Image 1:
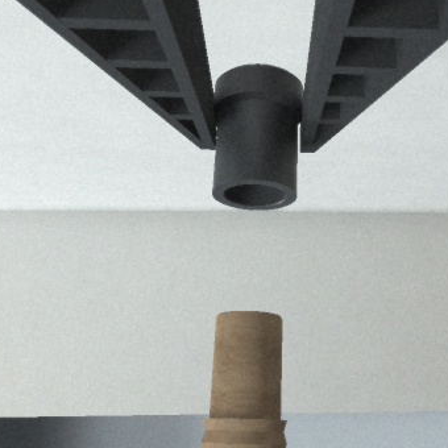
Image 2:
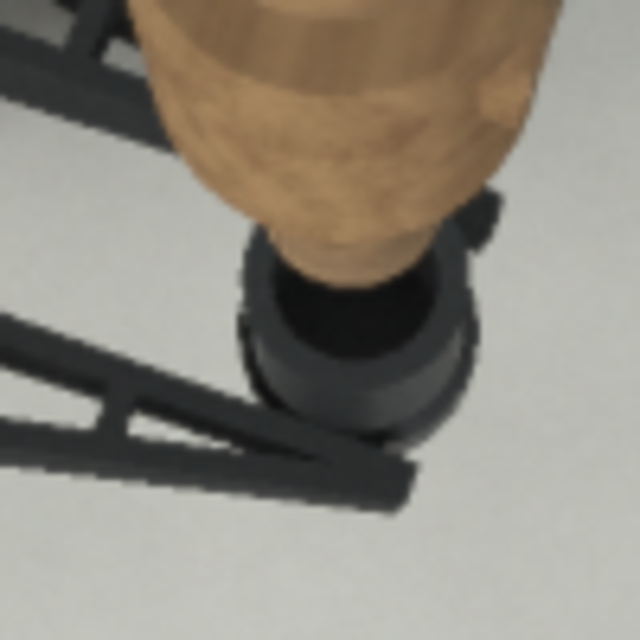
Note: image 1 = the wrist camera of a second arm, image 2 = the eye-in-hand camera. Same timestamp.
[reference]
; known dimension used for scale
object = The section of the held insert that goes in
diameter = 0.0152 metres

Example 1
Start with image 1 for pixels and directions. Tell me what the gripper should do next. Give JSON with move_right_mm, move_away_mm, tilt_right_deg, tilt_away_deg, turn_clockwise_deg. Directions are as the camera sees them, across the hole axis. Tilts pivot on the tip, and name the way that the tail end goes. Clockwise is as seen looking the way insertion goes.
{"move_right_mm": 0.0, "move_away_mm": 0.0, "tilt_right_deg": 0, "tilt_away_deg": 0, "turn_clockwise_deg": 0}
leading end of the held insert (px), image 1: (249, 316)
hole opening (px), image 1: (254, 196)
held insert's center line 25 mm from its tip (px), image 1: (244, 440)
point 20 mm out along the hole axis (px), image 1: (251, 276)
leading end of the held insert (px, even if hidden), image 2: (352, 198)
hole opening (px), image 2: (355, 276)
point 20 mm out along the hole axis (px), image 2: (353, 224)
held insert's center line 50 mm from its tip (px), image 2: (342, 9)
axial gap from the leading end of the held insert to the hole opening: 29.1 mm
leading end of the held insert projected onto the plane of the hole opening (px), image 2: (355, 276)
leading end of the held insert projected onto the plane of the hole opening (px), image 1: (254, 196)
